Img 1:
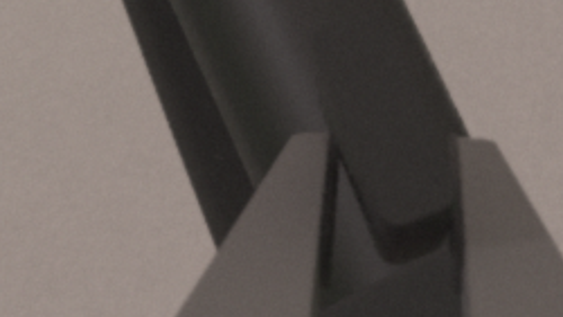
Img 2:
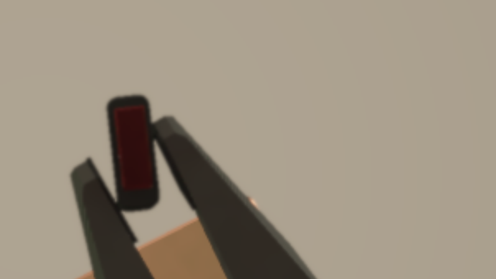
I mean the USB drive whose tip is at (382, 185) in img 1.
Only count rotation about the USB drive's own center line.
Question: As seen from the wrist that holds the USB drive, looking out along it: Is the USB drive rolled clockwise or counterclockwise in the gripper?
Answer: counterclockwise
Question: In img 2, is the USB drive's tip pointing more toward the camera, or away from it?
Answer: toward
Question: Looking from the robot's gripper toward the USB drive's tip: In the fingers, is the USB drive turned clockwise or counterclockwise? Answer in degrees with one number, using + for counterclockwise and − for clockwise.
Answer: 23
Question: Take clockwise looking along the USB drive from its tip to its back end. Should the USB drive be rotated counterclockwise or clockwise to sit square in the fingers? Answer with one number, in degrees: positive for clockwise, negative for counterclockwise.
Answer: -23
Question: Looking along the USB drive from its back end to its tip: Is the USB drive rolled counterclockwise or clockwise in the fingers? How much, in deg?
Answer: counterclockwise, 23°
